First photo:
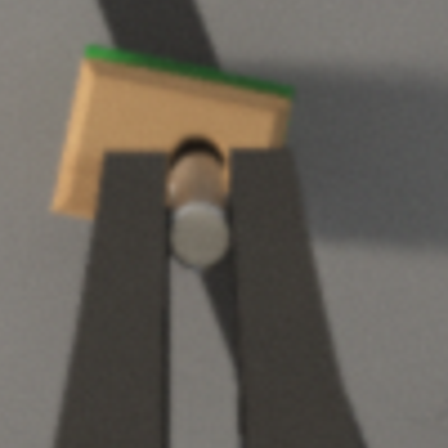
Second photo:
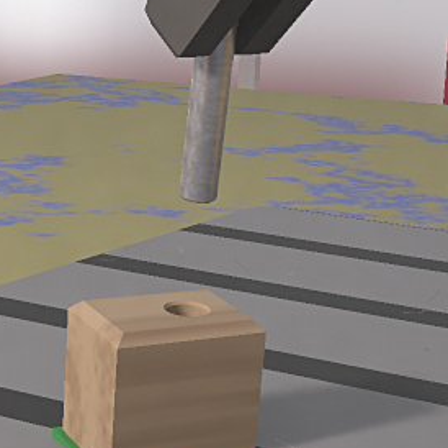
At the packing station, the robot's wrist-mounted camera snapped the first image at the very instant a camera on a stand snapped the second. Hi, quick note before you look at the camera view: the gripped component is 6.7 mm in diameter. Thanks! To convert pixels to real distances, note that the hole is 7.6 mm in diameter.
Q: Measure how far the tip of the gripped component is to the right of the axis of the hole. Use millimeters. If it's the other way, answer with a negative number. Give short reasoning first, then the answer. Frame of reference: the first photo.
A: Tip at (198, 180), hole at (198, 165)
Gap along the axis ≈ 20.7 mm
Pushed straight in, it lands at (198, 169)
Its miss has a component of 0.1 px to the right
Scale that way ≈ 7.35 px/mm
Offset = 0.1 / 7.35 = 0.0 mm
Answer: 0.0
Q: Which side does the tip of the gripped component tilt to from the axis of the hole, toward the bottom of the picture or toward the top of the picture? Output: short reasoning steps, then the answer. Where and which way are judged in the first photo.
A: Tip at (198, 180)
30 mm back along its center line: (199, 215)
If it were straight, that would be at (198, 200)
The difference has a component of 15.0 px toward the bottom of the picture
At about 9.44 px/mm, that's 15.0 / 9.44 = 1.6 mm
Its rear end leans asin(1.6 / 30) = 3° that way, so its tip points toward the top of the picture
Answer: up
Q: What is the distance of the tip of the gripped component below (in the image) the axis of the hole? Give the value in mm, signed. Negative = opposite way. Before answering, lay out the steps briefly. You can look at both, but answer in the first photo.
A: Tip at (198, 180), hole at (198, 165)
Gap along the axis ≈ 20.7 mm
Pushed straight in, it lands at (198, 169)
Its miss has a component of 4.8 px toward the bottom of the picture
Scale that way ≈ 7.44 px/mm
Offset = 4.8 / 7.44 = 0.6 mm
Answer: +0.6
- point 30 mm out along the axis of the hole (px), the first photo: (198, 180)
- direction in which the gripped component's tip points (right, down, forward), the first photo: [0.03, 0.05, 1.00]
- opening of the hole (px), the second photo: (187, 308)
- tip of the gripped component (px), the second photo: (197, 198)
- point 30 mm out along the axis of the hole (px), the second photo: (199, 145)
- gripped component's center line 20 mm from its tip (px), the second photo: (210, 85)
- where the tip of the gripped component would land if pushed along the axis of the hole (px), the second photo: (189, 309)
